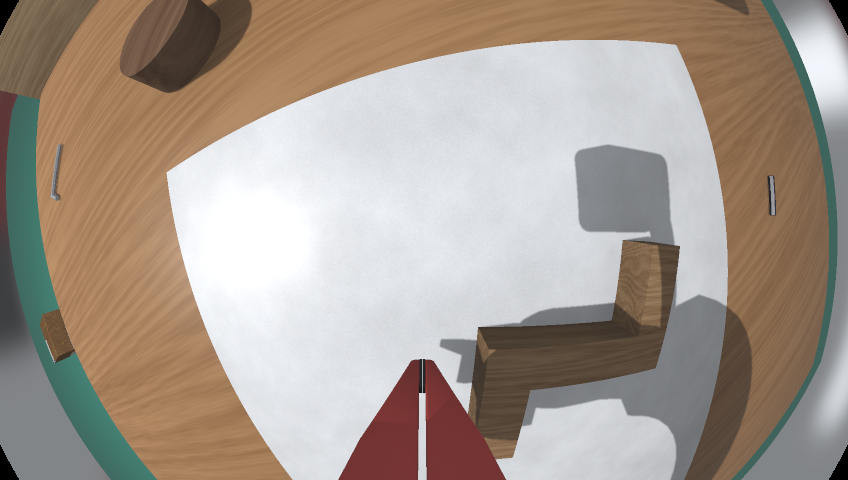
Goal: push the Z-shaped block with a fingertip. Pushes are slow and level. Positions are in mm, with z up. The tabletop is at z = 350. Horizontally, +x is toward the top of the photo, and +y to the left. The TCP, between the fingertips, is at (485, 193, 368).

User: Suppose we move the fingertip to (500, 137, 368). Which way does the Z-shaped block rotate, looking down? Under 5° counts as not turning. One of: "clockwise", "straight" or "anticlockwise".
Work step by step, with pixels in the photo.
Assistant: The push goes from (422, 362) to (552, 324).
In the photo, it goes mostly right.
The center of mass is at (577, 352). Projected to the push's height, it's at (582, 357).
The push's line passes above the center of mass.
Pushing right, above the center of mass, turns it clockwise.
Answer: clockwise

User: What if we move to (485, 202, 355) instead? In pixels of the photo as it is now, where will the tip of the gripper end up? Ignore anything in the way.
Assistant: (400, 349)

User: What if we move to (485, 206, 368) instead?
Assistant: (389, 361)

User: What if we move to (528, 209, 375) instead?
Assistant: (376, 264)
